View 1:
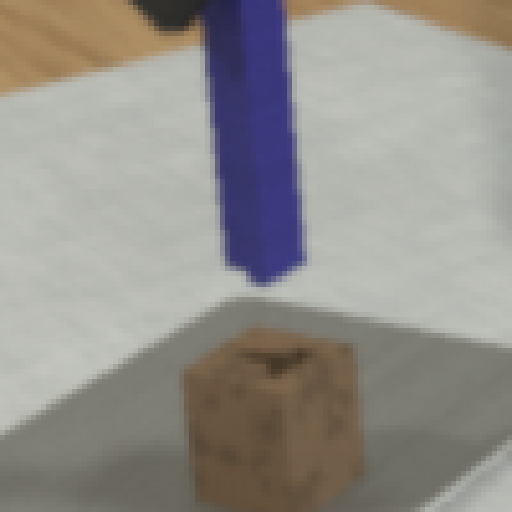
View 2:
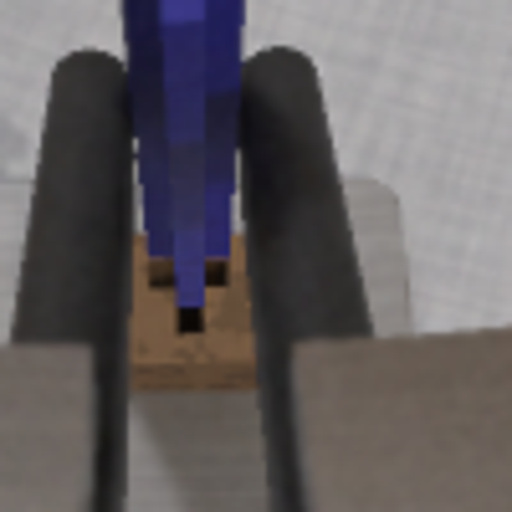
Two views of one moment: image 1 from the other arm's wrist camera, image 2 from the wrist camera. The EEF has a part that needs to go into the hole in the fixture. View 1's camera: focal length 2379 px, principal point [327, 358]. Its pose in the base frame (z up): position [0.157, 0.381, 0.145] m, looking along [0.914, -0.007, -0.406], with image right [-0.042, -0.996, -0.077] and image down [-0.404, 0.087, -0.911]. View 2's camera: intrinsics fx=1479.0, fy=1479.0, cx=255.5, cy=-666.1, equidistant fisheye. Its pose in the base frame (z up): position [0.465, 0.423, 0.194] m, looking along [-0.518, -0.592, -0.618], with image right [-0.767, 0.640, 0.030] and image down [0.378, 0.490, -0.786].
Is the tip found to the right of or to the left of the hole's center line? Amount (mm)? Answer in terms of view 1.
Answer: 0 mm
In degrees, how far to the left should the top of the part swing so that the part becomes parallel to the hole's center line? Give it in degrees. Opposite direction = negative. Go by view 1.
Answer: 0
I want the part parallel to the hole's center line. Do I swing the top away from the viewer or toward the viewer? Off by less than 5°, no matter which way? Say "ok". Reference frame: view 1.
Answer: ok
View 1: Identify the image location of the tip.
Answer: [259, 269]
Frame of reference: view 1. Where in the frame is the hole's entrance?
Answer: [268, 357]
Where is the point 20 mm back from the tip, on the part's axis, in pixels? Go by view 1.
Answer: [245, 119]
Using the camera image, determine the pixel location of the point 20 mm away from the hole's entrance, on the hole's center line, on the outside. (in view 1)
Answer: [254, 213]
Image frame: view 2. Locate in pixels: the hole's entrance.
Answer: [189, 297]
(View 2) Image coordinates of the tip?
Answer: [189, 270]
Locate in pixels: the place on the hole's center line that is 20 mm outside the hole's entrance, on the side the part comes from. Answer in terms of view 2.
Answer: [187, 250]
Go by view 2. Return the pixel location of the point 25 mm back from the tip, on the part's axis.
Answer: [187, 200]
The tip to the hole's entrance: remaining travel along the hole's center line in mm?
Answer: 12 mm
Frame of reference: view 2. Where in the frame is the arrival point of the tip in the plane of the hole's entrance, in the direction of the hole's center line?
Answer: [190, 298]
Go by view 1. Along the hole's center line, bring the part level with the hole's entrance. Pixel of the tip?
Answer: [267, 358]
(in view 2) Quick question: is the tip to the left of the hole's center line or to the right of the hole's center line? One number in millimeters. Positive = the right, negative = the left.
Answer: 0
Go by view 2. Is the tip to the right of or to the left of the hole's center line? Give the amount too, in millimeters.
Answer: 0 mm
